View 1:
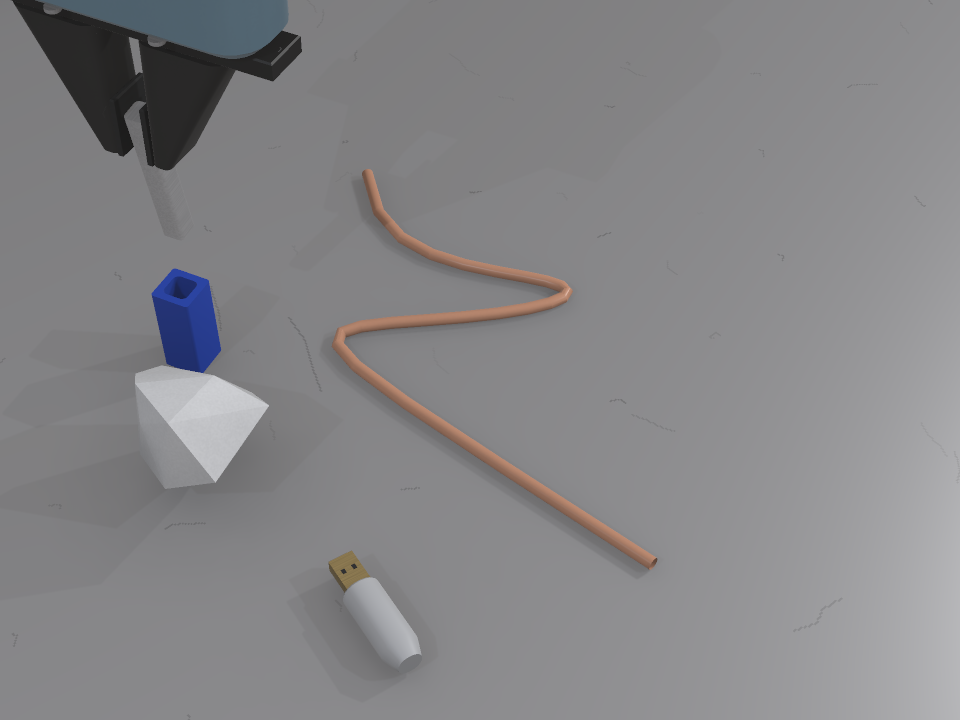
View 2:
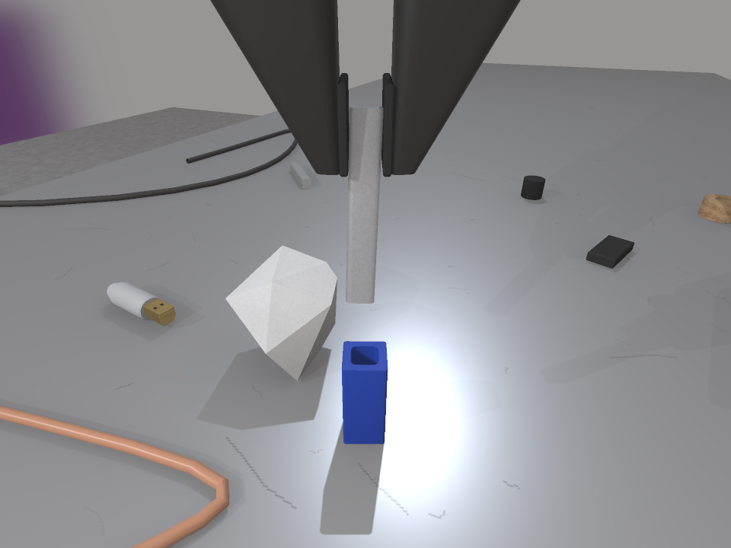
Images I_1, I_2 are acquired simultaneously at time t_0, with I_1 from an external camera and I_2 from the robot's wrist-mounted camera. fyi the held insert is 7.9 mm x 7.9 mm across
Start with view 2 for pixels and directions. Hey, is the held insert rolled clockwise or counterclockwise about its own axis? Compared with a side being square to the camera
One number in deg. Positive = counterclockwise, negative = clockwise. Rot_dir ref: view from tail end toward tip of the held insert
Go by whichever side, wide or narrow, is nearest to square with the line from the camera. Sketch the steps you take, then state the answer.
Across its tip, its midline runs from (345, 296) to (373, 297)
Square to the camera, that would run from (345, 296) to (373, 297)
So it's rolled about 0°
=> 0
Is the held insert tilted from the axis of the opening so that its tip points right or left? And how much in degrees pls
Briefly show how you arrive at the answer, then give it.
Tip at (359, 297)
50 mm back along its center line: (366, 109)
If it were straight, that would be at (360, 112)
The difference has a component of 5.9 px right
At about 4.29 px/mm, that's 5.9 / 4.29 = 1.4 mm
Its tail end leans asin(1.4 / 50) = 2° that way, so its tip points left
=> 2° left
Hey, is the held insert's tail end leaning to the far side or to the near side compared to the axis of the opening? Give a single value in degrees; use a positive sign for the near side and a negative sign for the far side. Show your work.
Tip at (359, 297)
50 mm back along its center line: (366, 109)
If it were straight, that would be at (360, 112)
The difference has a component of 4.3 px to the far side
At about 0.8 px/mm, that's 4.3 / 0.8 = 5.4 mm
Its tail end leans asin(5.4 / 50) = 6° that way, so its tip points to the near side
=> -6
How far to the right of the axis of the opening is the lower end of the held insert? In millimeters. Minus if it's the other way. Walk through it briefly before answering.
Tip at (359, 297), opening at (364, 355)
Gap along the axis ≈ 23.8 mm
Pushed straight in, it lands at (359, 361)
Its miss has a component of 5.0 px left
Scale that way ≈ 3.2 px/mm
Offset = 5.0 / 3.2 = 1.6 mm
=> -1.6
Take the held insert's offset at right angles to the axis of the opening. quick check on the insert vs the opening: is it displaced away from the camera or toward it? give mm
toward the camera, 3.0 mm
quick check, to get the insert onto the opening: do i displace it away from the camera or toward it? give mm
away from the camera, 3.0 mm
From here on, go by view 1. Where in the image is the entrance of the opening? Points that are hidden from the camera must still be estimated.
(180, 287)
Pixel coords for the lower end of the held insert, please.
(179, 229)
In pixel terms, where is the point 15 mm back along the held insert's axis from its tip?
(168, 196)
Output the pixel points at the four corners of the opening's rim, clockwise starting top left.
(176, 274), (199, 283), (184, 300), (161, 292)
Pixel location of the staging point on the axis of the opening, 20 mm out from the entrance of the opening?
(171, 242)
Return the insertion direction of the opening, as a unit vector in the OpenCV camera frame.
[0.00, 0.68, 0.73]
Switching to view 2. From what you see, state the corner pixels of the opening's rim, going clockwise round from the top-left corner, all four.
(351, 346), (378, 346), (379, 364), (350, 364)
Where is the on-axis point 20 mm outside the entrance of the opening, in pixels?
(365, 302)
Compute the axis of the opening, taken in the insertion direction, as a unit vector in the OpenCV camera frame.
[-0.01, 0.87, 0.50]
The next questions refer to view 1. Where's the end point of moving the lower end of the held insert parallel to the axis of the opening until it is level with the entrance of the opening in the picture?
(189, 283)
